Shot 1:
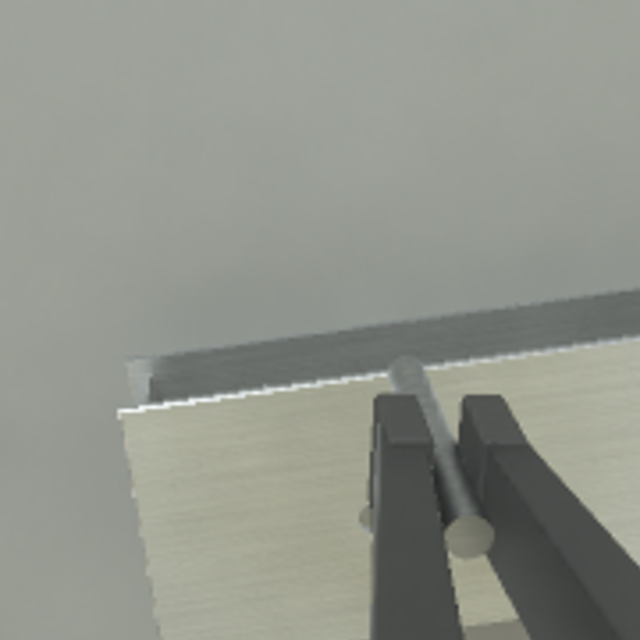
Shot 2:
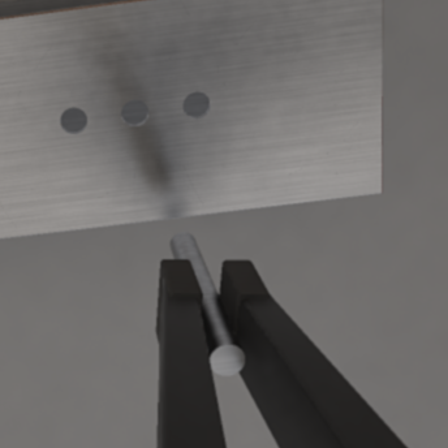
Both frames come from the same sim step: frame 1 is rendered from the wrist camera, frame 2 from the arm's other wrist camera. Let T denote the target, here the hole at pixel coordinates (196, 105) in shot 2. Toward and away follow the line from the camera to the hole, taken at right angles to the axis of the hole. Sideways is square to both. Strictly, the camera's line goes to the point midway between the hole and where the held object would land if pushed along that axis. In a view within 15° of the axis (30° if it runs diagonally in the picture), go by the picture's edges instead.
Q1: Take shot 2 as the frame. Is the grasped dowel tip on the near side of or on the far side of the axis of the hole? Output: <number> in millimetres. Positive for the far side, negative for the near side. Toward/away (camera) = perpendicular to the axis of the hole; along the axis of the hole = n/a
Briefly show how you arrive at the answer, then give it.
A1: Shot 2: tip at (182, 244), hole at (196, 105)
Shot 1: tip at (406, 373), hole at (376, 518)
Let g be the gap along the axis, d the offset away from shot 2's camera, and s the offset to the right in shot 2
s ≈ -16.9 mm
In shot 2 it looks 31.4 mm out along the axis: 0.29 g + 0.95 d + 0.12 s = 31.4
In shot 1 it looks -24.7 mm out along the axis: 0.49 g - 0.87 d + 0.08 s = -24.7
Solving: g = 9.6 mm, d = 32.3 mm
Final answer: 32.3

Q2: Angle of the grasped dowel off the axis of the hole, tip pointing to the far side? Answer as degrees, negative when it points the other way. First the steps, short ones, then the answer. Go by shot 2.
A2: If it were straight, the grasped dowel would be seen about 25° from end-on
It's seen about 24° from end-on
Its back end leans 25 - 24 = 1° to the near side, so its tip points to the far side
Final answer: 1

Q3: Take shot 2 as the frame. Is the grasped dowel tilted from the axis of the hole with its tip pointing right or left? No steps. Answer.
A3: Left
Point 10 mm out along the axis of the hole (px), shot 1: (383, 541)
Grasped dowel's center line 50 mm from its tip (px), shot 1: (454, 498)
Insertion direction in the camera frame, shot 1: [-0.04, -0.31, 0.95]
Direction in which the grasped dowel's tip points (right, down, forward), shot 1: [-0.02, -0.34, 0.94]
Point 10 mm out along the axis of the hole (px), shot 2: (202, 115)
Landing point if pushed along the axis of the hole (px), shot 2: (178, 230)
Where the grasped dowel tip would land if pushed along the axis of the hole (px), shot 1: (397, 355)

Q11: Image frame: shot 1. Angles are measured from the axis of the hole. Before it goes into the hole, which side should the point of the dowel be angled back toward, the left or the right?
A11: It should be angled back toward the left.

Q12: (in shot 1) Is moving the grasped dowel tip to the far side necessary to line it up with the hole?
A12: Yes

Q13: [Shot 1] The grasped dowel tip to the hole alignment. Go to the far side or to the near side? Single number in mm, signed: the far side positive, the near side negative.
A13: 32.8

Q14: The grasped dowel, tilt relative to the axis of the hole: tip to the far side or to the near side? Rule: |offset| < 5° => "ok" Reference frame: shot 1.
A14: ok
